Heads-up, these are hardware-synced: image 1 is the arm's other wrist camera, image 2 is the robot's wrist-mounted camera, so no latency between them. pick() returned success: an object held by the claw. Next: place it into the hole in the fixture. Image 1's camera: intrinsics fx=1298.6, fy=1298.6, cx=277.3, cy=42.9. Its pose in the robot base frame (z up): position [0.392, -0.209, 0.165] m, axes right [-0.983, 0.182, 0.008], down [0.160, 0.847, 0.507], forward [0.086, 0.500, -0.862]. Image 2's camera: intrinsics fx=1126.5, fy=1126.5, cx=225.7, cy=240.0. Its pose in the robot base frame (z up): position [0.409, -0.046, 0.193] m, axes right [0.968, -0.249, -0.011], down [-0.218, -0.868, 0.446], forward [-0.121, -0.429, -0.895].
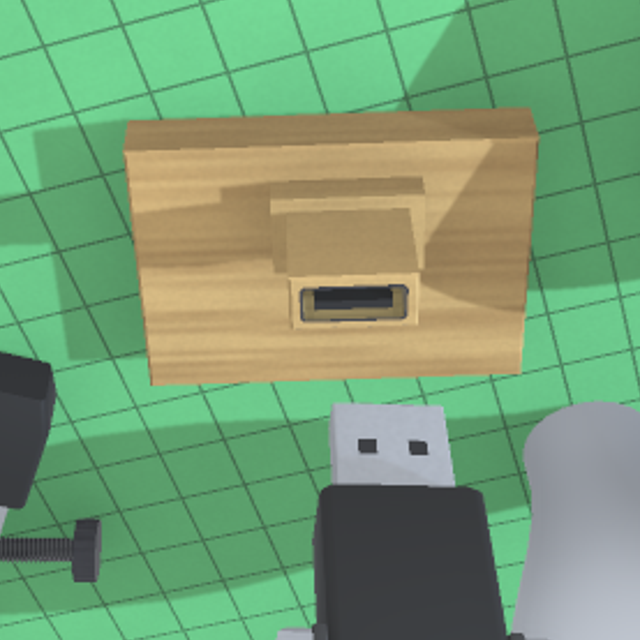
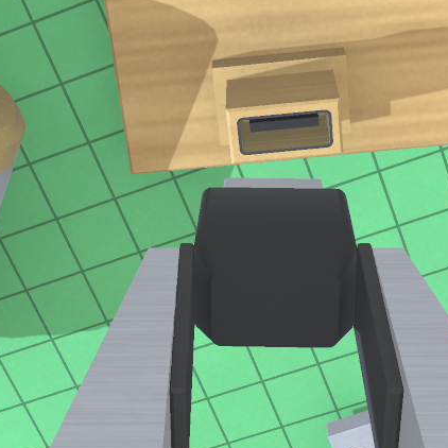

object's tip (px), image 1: [385, 416]
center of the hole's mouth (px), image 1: [354, 303]
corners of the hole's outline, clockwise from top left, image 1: [302, 290], [405, 286], [404, 317], [303, 320]
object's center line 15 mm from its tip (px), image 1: [398, 540]
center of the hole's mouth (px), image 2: [285, 132]
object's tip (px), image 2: [272, 194]
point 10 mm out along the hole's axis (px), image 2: [287, 160]
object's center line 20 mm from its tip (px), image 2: [273, 254]
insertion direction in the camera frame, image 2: [0.01, -0.45, 0.90]
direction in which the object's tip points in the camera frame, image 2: [0.03, -0.36, 0.93]
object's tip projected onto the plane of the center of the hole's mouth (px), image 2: [269, 139]
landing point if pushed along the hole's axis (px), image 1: [373, 298]
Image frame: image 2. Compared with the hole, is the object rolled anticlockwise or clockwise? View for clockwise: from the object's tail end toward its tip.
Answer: clockwise
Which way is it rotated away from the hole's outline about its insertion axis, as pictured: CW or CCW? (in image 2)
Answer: CW
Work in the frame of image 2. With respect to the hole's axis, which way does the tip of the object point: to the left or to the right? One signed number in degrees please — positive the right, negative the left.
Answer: +1
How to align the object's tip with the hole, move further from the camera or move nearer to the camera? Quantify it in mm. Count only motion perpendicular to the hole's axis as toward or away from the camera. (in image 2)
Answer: nearer, 1 mm
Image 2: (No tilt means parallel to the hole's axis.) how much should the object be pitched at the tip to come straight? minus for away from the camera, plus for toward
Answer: +5°
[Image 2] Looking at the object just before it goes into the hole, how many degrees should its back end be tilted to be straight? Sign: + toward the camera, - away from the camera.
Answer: -5°
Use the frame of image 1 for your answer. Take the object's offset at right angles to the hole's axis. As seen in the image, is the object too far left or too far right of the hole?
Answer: Too far right
